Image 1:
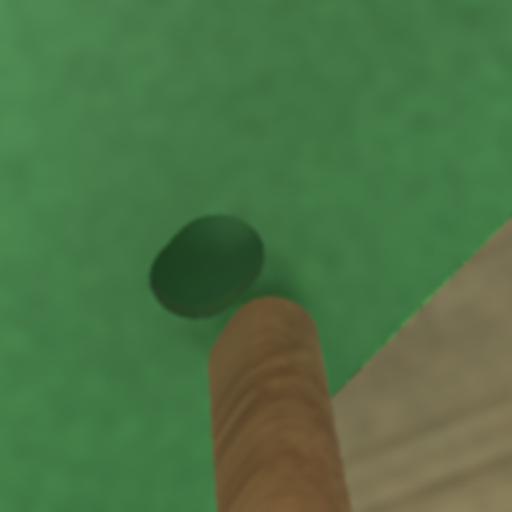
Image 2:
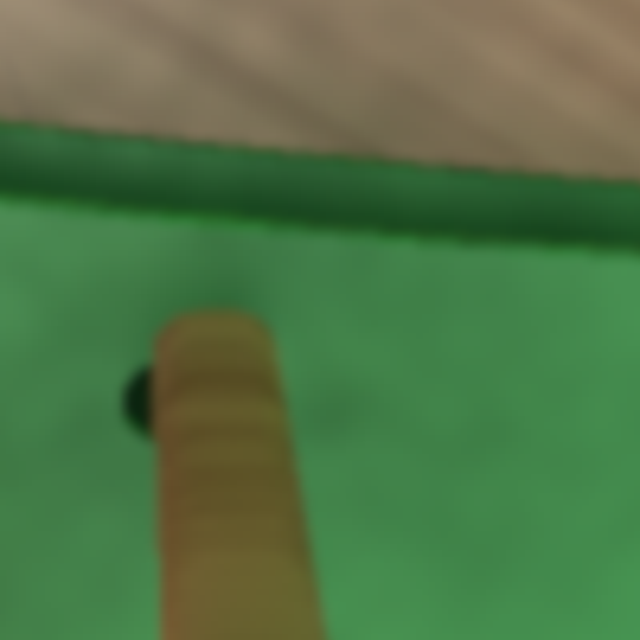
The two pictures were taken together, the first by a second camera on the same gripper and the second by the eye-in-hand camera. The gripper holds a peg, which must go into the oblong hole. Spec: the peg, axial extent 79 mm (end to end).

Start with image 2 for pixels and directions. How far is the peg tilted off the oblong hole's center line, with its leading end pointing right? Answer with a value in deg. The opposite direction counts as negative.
+5
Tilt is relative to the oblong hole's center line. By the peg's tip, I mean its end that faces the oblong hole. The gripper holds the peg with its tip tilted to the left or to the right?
The tip is tilted to the right.
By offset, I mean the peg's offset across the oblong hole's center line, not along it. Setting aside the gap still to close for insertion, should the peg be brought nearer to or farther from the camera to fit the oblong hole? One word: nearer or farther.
farther
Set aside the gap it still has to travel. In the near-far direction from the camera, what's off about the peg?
It's too near the camera.
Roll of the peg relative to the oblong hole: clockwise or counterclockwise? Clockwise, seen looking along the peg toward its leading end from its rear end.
Counterclockwise
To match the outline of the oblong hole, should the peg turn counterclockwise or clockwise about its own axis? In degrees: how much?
Clockwise, 8 degrees
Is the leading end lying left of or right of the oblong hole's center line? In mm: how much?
Right, 3.6 mm
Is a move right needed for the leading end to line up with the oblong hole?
No
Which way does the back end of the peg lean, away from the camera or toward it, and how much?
Away from the camera, 2 degrees.
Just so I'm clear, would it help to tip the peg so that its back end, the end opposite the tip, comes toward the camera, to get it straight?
Yes
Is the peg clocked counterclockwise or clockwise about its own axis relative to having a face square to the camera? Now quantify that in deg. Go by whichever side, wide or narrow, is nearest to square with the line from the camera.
Clockwise, 6 degrees
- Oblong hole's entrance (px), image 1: [207, 267]
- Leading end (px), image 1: [262, 350]
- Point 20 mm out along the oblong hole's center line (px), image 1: [217, 427]
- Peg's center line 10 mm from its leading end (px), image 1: [271, 420]
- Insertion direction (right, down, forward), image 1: [-0.01, -0.32, 0.95]
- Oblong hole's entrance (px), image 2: [181, 403]
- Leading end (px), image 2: [214, 350]
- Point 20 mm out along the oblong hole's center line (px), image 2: [211, 528]
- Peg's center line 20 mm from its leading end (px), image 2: [228, 488]
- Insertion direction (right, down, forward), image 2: [-0.07, -0.18, 0.98]
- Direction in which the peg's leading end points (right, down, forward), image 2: [0.00, -0.23, 0.97]
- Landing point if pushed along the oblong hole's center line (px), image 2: [209, 331]
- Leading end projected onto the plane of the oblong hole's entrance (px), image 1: [259, 323]
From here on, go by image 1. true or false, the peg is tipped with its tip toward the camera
false
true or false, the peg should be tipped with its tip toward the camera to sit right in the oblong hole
true
